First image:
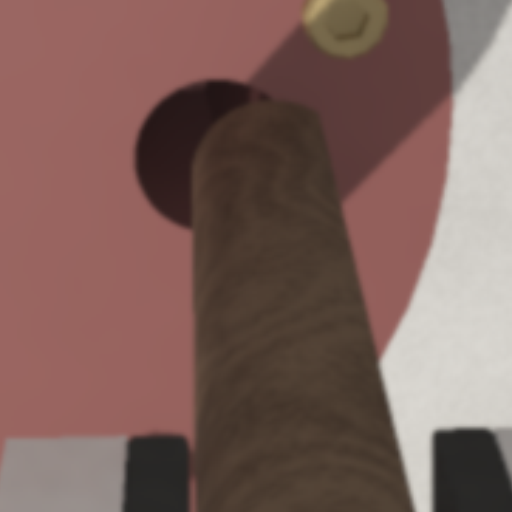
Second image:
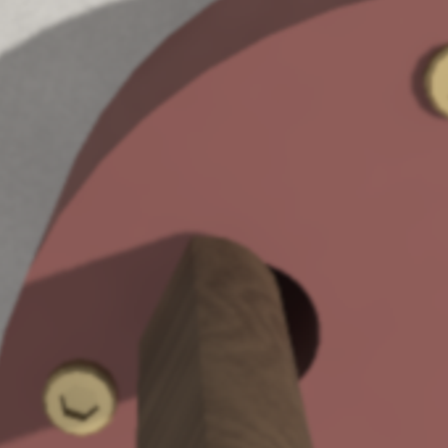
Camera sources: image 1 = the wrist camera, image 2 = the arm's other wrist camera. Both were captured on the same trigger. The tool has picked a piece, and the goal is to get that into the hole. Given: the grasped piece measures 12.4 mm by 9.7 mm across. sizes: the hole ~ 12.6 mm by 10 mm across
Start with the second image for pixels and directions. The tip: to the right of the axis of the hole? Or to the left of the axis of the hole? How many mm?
3.3 mm left
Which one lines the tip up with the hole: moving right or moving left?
Right
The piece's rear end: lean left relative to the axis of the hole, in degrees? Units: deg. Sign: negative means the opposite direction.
-3
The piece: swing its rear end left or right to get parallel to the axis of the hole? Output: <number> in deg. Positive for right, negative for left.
-3
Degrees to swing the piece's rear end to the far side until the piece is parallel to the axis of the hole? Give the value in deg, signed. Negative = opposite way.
-1
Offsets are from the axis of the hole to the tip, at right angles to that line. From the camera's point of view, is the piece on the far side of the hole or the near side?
The near side
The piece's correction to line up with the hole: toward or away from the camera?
Away
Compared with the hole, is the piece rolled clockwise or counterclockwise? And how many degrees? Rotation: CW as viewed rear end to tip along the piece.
23° counterclockwise
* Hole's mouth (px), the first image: (216, 157)
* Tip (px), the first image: (273, 177)
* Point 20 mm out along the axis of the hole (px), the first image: (240, 273)
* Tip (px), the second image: (204, 307)
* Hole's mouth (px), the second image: (244, 332)
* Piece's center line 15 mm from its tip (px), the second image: (211, 389)
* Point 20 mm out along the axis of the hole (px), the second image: (245, 444)
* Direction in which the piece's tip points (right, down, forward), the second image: [0.01, -0.23, 0.97]
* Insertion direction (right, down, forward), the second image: [0.06, -0.21, 0.97]
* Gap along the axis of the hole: 1.7 mm
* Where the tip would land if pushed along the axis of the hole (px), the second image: (204, 299)
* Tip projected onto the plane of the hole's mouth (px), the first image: (270, 168)
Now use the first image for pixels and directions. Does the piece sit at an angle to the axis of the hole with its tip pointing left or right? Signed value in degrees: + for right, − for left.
3
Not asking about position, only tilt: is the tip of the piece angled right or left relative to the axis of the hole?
Right
